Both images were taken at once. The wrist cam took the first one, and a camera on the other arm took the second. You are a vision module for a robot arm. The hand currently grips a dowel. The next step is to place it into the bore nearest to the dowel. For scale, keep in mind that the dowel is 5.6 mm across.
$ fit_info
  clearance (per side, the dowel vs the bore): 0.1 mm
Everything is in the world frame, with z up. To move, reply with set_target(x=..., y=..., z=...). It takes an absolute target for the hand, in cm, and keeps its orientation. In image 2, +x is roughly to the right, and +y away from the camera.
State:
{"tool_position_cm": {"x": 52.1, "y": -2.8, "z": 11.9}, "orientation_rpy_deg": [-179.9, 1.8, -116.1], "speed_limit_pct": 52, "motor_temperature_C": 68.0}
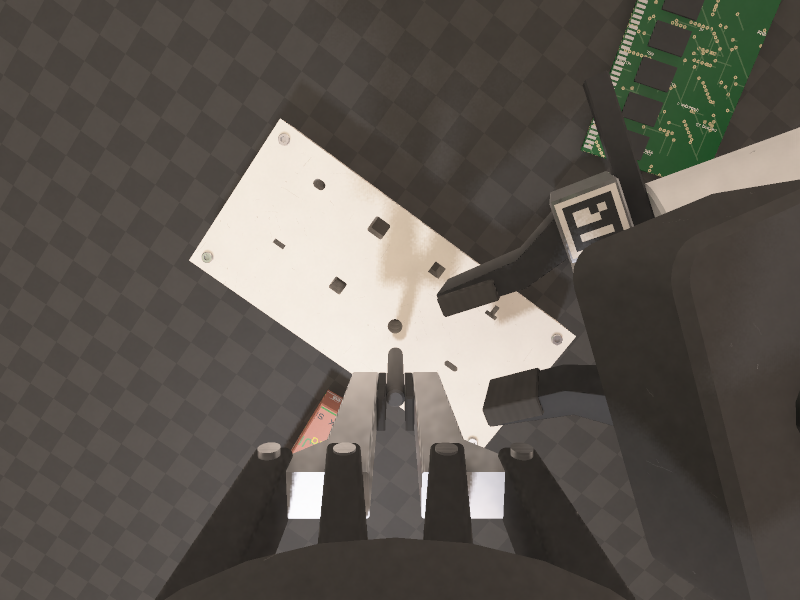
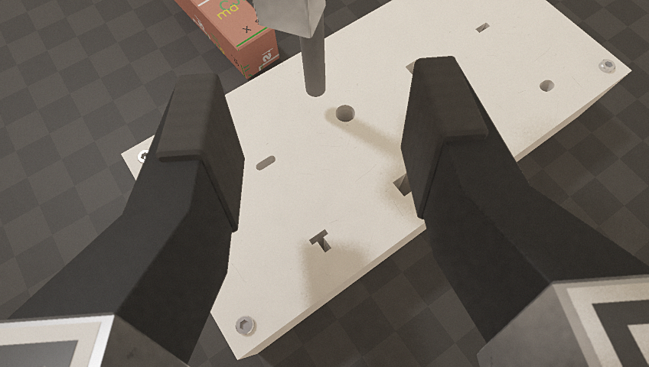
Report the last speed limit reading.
52%
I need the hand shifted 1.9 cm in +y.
set_target(x=52.1, y=-0.9, z=11.9)
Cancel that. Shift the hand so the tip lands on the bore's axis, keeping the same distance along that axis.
set_target(x=52.9, y=-3.2, z=11.9)
